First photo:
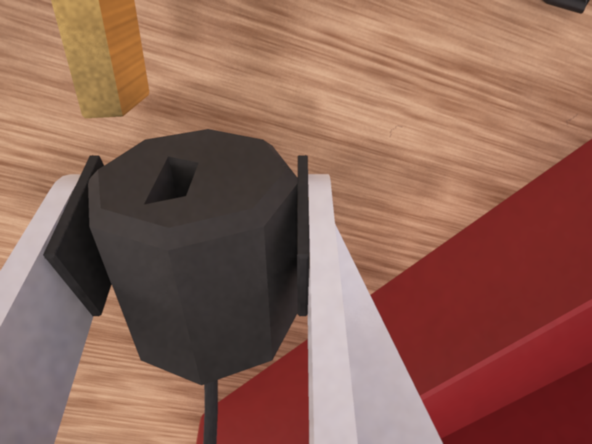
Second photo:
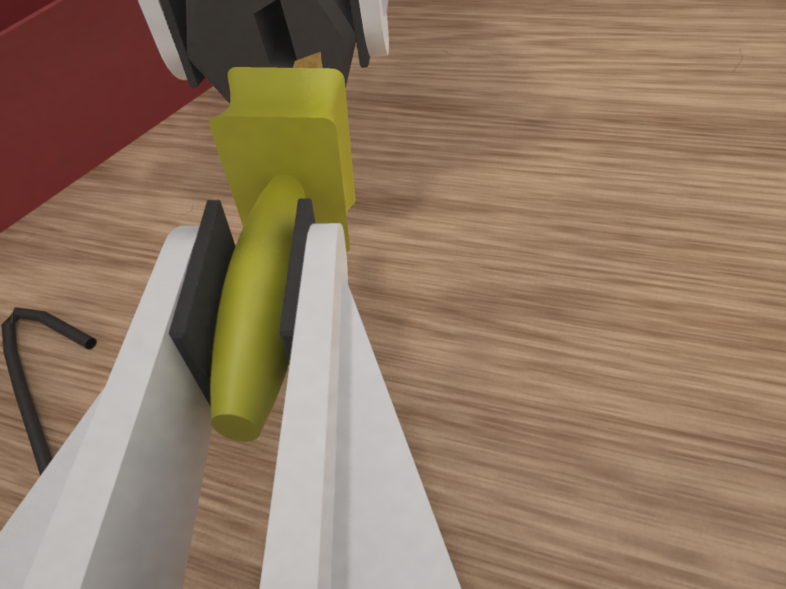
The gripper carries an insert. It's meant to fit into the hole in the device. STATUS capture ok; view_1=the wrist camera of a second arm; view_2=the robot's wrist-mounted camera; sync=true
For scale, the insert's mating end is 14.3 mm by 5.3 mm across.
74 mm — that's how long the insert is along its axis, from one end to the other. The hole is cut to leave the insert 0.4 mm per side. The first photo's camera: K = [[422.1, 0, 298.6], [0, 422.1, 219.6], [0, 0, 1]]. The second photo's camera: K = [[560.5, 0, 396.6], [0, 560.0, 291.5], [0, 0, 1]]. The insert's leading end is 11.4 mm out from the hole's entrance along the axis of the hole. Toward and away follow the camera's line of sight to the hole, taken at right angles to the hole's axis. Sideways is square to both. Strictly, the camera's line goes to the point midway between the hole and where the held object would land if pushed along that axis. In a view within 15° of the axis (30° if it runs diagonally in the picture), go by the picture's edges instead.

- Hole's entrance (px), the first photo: [174, 178]
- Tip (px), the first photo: [121, 104]
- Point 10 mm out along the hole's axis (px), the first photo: [163, 123]
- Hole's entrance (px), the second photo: [276, 37]
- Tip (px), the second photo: [312, 83]
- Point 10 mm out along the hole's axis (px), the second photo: [269, 63]
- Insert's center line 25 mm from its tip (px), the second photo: [293, 166]
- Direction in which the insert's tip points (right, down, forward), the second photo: [0.04, -0.81, 0.59]
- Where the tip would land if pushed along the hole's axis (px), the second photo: [316, 53]
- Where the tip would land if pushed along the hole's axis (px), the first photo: [137, 165]
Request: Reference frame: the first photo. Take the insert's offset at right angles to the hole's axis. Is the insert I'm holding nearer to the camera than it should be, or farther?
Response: It's farther than it should be.
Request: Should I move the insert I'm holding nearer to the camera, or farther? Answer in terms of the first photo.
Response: I should move it nearer.
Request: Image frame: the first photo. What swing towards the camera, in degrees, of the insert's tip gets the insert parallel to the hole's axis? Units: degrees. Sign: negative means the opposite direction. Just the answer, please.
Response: -0.5
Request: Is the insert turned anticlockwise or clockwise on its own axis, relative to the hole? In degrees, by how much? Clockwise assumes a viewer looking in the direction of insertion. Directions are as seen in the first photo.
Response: 6.8° clockwise
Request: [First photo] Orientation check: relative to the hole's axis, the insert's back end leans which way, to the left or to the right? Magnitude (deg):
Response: 2.9° right
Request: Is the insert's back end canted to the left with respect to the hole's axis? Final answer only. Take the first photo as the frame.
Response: No
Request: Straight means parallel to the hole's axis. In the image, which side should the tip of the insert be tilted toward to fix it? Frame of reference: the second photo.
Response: Left
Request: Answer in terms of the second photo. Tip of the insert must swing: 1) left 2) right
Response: 1
